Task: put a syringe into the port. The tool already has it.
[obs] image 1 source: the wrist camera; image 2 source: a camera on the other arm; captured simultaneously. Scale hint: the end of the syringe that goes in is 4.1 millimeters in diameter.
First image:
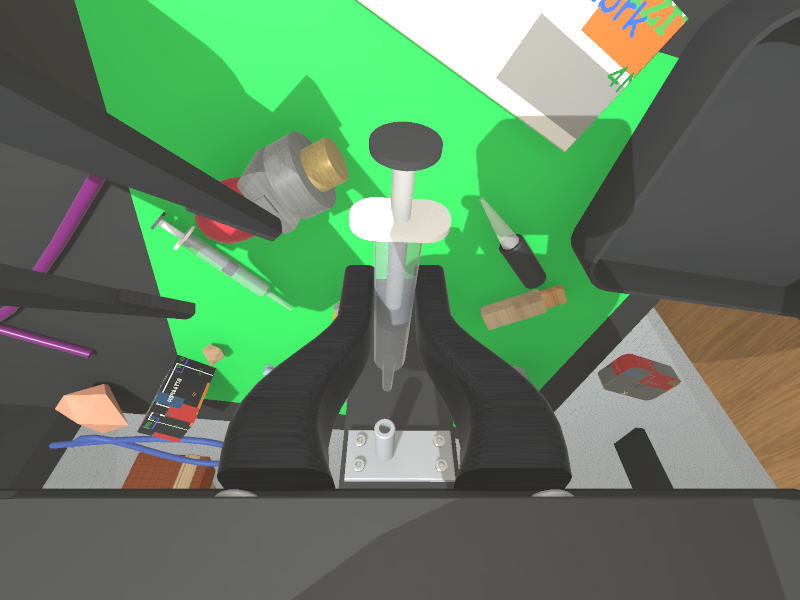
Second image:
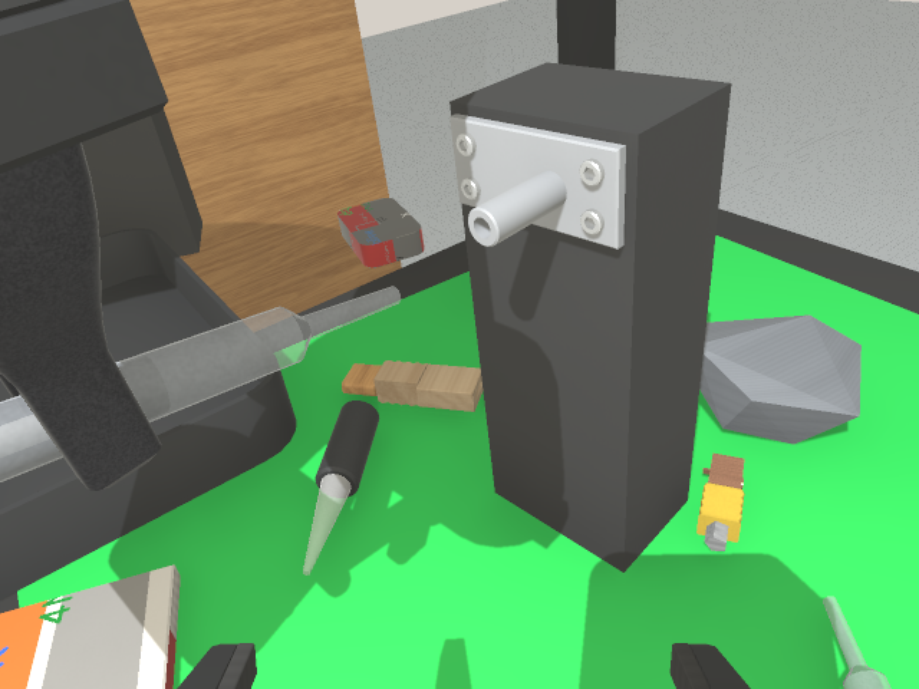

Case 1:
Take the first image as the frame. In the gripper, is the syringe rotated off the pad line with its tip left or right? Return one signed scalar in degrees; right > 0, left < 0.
-3
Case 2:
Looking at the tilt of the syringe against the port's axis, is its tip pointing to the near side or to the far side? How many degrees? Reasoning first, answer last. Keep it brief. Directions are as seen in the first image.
Tip at (387, 387)
50 mm back along its center line: (393, 303)
If it were straight, that would be at (386, 281)
The difference has a component of 20.2 px to the near side
At about 2.74 px/mm, that's 20.2 / 2.74 = 7.4 mm
Its tail end leans asin(7.4 / 50) = 9° that way, so its tip points to the far side
So: Far side, 9 degrees
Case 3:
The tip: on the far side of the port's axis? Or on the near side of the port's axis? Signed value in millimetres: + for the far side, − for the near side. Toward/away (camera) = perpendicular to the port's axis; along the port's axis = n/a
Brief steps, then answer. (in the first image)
The first image: tip at (387, 387), port at (384, 428)
The second image: tip at (395, 295), port at (482, 228)
Let g be the gap along the axis, d the offset away from the first image's camera, and s the offset to the right in the first image
s ≈ 1.0 mm
In the first image it looks 13.6 mm out along the axis: 0.44 g + 0.9 d - 0.01 s = 13.6
In the second image it looks 19.4 mm out along the axis: 0.77 g + 0.34 d + 0.53 s = 19.4
Solving: g = 22.7 mm, d = 4.0 mm
So: 4.0
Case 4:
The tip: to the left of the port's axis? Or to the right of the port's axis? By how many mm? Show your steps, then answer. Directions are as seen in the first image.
Tip at (387, 387), port at (384, 428)
Gap along the axis ≈ 22.7 mm
Pushed straight in, it lands at (387, 418)
Its miss has a component of 2.5 px right
Scale that way ≈ 2.56 px/mm
Offset = 2.5 / 2.56 = 1.0 mm
So: Right, 1.0 mm
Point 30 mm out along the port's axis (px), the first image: (384, 385)
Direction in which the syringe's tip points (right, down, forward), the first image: [-0.05, 0.60, 0.80]
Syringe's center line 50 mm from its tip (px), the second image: (112, 400)
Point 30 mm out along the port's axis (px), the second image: (363, 294)
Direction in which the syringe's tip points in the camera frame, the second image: [0.73, -0.33, 0.60]
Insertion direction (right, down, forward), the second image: [0.70, -0.47, 0.54]
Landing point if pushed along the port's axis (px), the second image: (480, 245)
